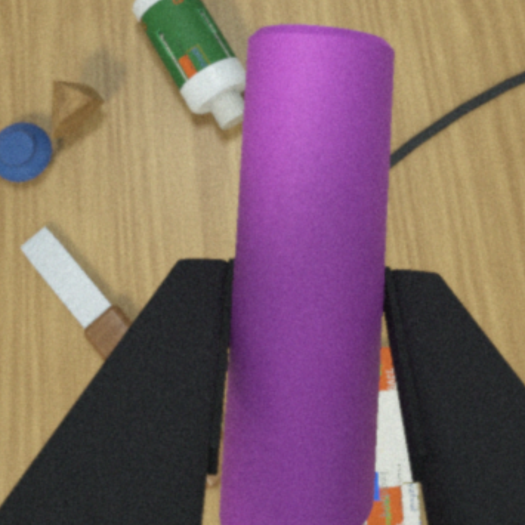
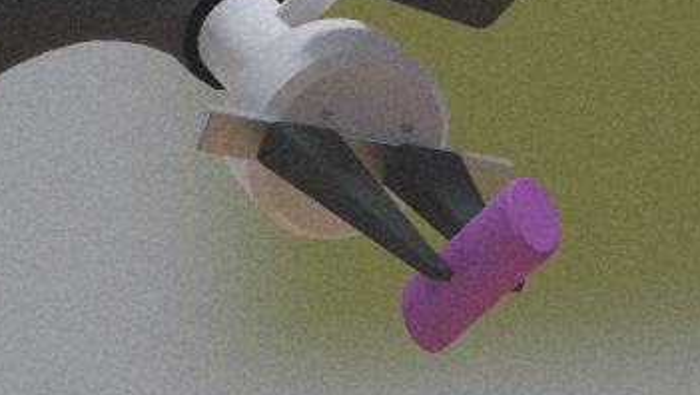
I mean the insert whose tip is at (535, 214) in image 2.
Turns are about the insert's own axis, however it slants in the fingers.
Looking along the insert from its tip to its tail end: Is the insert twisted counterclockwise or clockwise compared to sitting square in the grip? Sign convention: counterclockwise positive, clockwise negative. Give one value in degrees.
-16
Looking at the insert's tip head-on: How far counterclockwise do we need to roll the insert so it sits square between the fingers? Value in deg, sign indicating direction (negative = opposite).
16
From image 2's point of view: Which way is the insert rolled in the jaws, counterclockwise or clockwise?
Clockwise
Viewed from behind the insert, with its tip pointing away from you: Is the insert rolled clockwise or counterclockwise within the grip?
Counterclockwise
